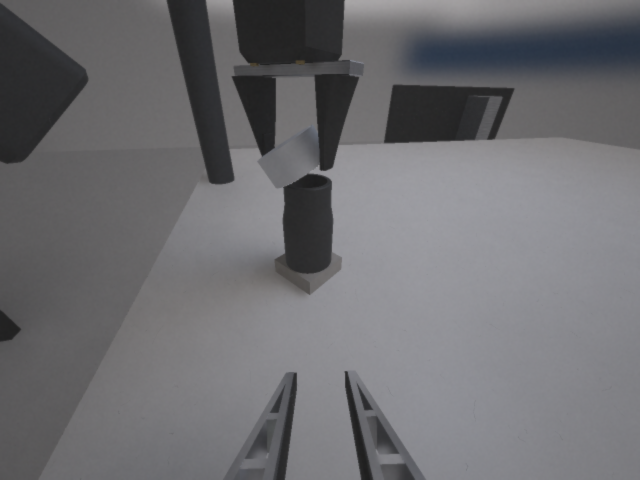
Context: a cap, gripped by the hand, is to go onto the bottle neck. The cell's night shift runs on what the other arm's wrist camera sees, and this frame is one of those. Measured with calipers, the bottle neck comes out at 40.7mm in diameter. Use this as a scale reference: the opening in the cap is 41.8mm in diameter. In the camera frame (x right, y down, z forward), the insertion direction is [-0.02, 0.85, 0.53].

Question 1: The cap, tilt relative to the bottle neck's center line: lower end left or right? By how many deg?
31° right

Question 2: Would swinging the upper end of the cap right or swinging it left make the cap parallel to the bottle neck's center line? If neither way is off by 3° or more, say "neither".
right

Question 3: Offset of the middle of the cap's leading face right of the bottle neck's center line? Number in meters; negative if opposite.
-0.0044

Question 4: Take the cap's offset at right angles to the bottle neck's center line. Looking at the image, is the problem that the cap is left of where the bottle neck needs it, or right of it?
It's left of it.

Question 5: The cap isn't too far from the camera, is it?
No, it isn't.

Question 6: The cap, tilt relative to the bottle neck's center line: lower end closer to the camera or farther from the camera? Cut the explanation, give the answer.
closer
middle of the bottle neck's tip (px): x=307, y=180
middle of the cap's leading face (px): x=301, y=170
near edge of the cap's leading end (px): x=300, y=178
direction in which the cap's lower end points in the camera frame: [0.50, 0.75, 0.42]
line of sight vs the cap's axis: 80°
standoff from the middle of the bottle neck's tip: 0.0146 m
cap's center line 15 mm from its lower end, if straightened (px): x=301, y=148
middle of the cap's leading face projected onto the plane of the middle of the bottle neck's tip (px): x=302, y=189
